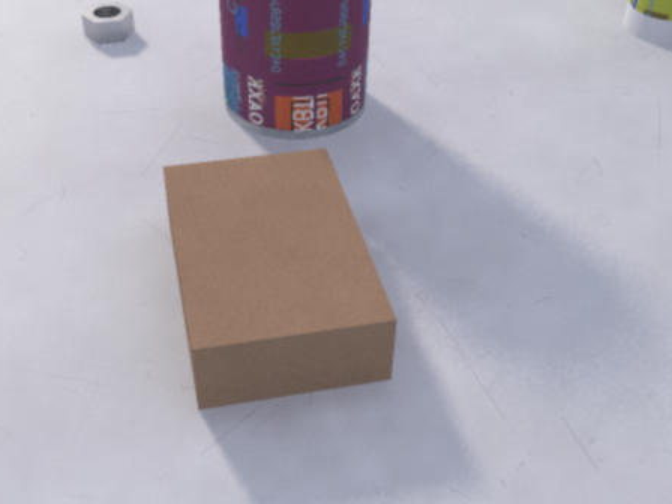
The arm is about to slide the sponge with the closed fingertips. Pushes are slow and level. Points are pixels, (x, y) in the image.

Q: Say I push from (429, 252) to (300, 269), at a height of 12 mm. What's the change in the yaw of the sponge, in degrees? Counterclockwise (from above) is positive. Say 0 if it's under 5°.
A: 0
